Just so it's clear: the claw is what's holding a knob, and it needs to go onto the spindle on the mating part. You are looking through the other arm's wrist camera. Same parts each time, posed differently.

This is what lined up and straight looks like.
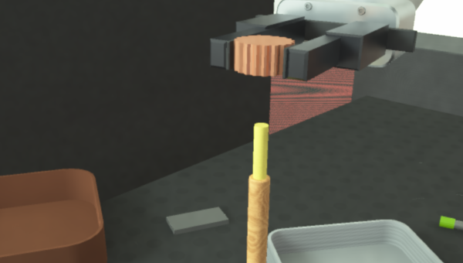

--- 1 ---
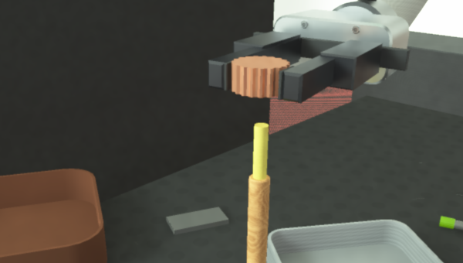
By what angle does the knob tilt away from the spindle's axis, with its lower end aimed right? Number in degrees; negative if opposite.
0
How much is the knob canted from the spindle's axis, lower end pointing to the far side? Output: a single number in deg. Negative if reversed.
0
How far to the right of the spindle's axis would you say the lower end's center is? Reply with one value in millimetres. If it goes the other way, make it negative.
-1.4
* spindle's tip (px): (261, 125)

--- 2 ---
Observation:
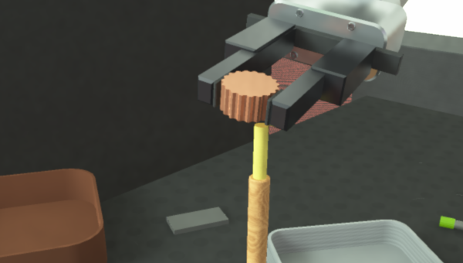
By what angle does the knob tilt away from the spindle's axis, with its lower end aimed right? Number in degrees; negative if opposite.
-3
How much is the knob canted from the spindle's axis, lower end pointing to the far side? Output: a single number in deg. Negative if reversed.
12
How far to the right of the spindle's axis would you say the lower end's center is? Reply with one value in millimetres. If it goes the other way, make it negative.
-6.8
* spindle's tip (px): (261, 125)

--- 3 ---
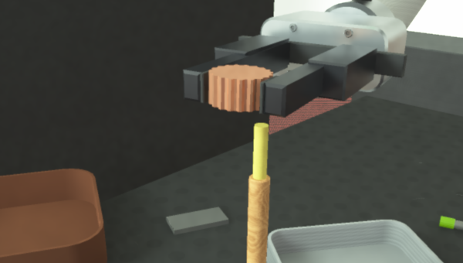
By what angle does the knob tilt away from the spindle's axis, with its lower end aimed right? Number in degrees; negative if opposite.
-1
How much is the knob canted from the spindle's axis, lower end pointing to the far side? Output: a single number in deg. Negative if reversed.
0
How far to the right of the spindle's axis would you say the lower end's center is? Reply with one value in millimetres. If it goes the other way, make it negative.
-10.2
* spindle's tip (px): (261, 125)

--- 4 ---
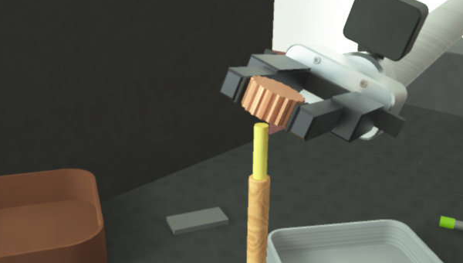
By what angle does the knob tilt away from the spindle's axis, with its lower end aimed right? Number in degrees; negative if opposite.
-21
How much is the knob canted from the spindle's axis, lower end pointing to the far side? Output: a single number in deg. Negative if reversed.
-1
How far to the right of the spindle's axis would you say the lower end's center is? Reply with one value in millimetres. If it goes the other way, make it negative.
2.8
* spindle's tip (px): (261, 125)

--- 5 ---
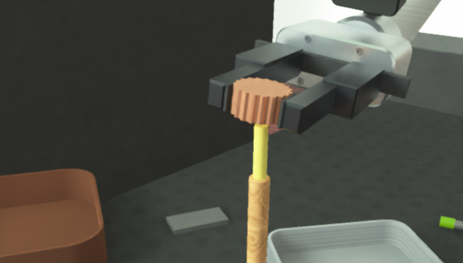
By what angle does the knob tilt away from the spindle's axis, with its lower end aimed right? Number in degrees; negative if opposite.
-6
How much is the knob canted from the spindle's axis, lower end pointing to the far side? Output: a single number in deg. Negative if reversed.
3
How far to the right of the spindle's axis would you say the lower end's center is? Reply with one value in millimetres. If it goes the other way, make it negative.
-1.3
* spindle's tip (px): (261, 125)

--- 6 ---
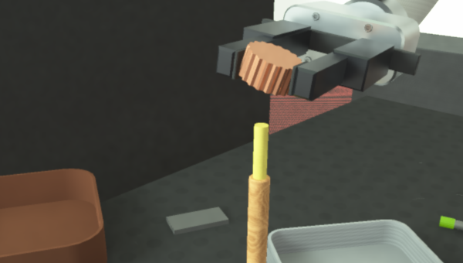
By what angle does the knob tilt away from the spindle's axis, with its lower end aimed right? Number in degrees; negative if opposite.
-18
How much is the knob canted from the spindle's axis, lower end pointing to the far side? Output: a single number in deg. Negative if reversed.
9
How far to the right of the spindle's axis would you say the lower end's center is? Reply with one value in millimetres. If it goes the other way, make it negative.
1.6
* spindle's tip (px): (261, 125)

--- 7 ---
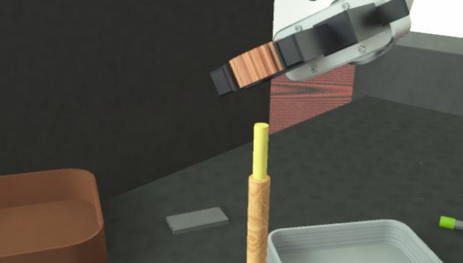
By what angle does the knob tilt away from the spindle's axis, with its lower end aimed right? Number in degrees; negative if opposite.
25
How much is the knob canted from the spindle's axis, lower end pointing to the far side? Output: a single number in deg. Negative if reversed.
-13
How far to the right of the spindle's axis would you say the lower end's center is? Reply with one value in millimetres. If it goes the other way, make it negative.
1.6
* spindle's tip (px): (261, 125)
